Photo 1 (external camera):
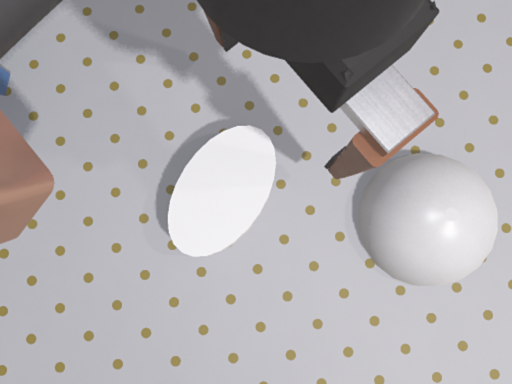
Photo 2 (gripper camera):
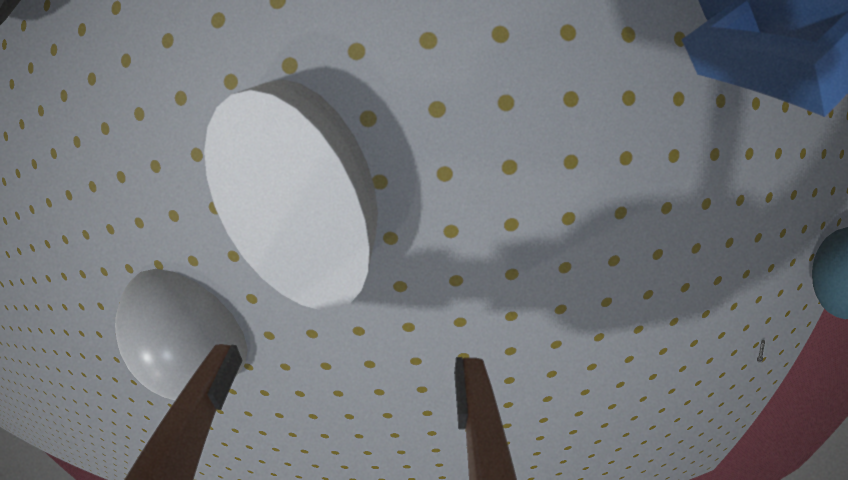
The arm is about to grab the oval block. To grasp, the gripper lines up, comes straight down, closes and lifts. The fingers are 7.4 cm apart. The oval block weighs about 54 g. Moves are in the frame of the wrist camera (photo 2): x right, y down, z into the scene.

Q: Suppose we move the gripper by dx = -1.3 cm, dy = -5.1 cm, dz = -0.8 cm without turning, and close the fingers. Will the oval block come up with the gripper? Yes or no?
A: Yes

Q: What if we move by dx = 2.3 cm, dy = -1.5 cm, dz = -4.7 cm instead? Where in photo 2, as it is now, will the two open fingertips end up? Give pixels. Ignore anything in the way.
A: (231, 352) and (583, 360)

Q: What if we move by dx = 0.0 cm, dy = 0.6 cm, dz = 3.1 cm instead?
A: (273, 345) and (448, 353)
